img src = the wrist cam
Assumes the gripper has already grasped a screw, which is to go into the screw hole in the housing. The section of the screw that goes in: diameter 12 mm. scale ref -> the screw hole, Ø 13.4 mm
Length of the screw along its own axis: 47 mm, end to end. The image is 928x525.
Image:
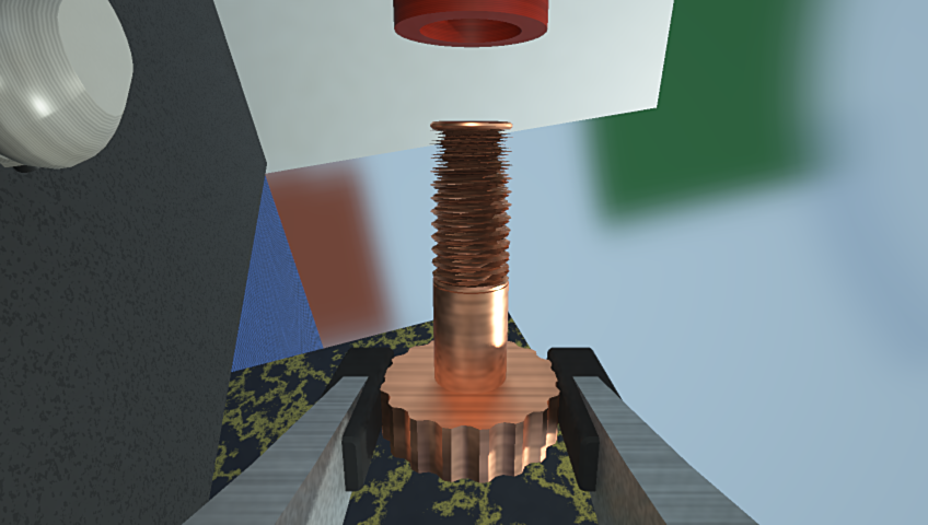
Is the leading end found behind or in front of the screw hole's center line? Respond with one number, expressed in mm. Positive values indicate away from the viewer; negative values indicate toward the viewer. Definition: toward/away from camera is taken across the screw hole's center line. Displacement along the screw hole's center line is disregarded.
0.5
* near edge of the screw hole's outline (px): [470, 18]
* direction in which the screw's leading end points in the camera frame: [0.00, -0.97, -0.25]
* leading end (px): [471, 122]
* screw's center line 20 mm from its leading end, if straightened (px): [471, 260]
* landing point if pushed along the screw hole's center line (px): [471, 33]

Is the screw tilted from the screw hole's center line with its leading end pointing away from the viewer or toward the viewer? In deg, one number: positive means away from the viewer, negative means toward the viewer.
0
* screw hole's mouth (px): [470, 32]
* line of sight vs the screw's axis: 88°
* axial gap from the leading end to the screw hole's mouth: 11.4 mm
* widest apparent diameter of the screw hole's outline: 102 px
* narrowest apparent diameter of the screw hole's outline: 24 px

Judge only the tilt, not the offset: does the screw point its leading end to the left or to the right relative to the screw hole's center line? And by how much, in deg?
0°
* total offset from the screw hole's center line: 0.5 mm
